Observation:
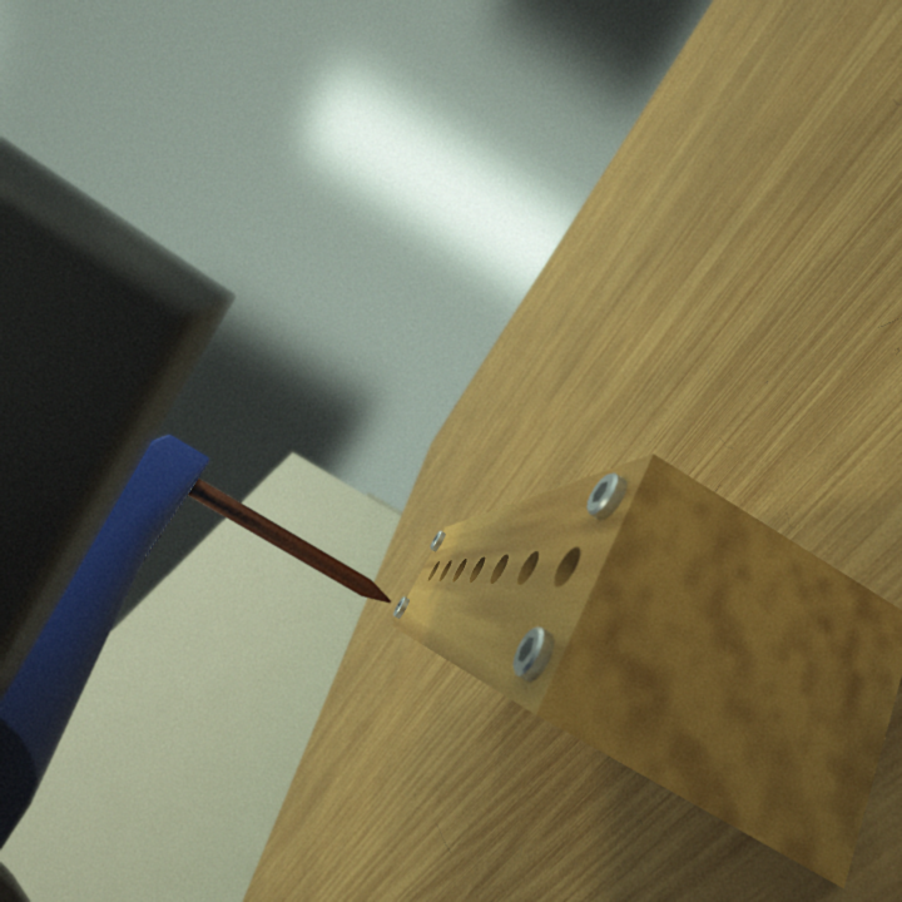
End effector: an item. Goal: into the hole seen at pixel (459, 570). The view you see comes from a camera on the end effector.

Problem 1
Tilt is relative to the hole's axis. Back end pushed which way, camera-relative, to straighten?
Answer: Away from the camera.
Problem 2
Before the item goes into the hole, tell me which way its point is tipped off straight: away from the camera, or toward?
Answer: Away
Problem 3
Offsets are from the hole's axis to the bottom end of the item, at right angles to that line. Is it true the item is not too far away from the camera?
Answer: No
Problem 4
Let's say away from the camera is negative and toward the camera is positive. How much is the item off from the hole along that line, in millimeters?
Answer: -11 mm
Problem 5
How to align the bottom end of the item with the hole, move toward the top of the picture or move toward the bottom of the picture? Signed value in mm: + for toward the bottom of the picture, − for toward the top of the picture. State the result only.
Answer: -13
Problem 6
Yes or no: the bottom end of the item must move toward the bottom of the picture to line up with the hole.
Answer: No
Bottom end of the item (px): (390,602)
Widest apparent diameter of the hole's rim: 27 px
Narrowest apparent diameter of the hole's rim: 6 px
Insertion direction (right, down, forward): [0.85, 0.52, 0.10]
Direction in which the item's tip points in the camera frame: [0.83, 0.54, 0.16]
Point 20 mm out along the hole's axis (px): (379,523)
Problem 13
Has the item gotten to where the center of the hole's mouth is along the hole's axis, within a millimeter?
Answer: No
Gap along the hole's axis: 8 mm
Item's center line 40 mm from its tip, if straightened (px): (234,512)
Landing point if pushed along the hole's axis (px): (421,619)
